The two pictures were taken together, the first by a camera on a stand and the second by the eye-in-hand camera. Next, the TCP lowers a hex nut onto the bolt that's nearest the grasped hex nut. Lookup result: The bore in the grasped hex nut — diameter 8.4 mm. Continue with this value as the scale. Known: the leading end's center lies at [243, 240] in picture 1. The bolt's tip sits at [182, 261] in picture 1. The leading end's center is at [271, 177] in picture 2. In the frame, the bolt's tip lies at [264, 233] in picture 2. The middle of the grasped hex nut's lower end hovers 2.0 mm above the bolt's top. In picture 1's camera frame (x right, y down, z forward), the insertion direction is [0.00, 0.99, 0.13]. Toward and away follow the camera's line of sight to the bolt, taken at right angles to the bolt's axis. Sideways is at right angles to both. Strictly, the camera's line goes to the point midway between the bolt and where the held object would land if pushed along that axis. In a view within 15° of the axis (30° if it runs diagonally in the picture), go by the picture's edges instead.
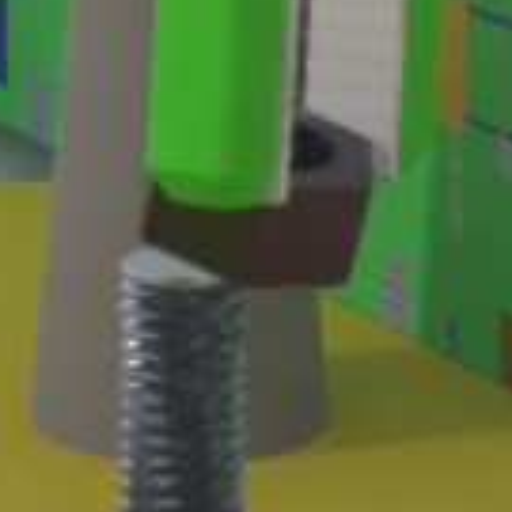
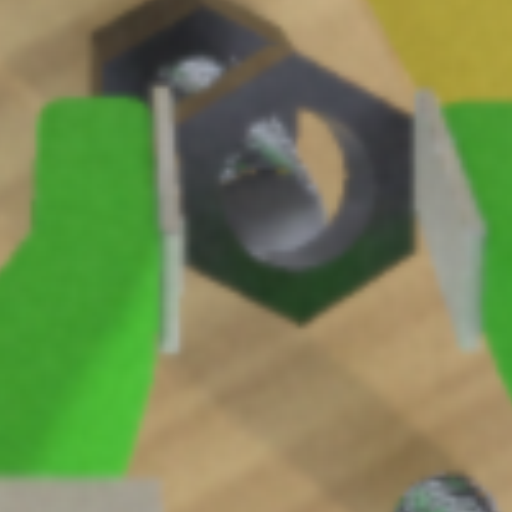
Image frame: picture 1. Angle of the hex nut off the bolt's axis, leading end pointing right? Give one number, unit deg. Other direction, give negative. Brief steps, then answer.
Leading end at [243, 240]
10 mm back along its center line: [280, 91]
If it were straight, that would be at [244, 79]
The difference has a component of 35.8 px right
At about 16.66 px/mm, that's 35.8 / 16.66 = 2.1 mm
Its rear end leans asin(2.1 / 10) = 12° that way, so its leading end points left
Answer: -12
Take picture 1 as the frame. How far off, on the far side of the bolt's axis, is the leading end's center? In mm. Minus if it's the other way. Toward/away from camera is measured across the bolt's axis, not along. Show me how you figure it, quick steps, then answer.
Picture 1: leading end at [243, 240], bolt at [182, 261]
Picture 2: leading end at [271, 177], bolt at [264, 233]
Let g be the gap along the axis, d the offset away from picture 1's camera, and s the offset to the right in picture 1
s ≈ 3.7 mm
In picture 1 it looks 1.3 mm out along the axis: 0.96 g + 0.28 d = 1.3
In picture 2 it looks 1.8 mm across the axis (right is positive): -1.0 d - 0.04 s = 1.8
Solving: g = 1.9 mm, d = -1.9 mm
Answer: -1.9
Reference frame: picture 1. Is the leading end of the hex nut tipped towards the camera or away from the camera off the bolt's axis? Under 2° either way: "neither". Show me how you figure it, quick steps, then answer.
If it were straight, the hex nut would be seen about 74° from end-on
It's seen about 66° from end-on
Its rear end leans 74 - 66 = 8° towards the camera, so its leading end points away from the camera
Answer: away
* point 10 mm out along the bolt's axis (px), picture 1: [183, 102]
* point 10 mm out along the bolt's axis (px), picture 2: [300, 303]
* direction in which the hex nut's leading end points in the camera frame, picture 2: [-0.22, -0.03, 0.98]
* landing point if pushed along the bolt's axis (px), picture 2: [264, 165]
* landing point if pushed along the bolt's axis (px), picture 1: [243, 272]
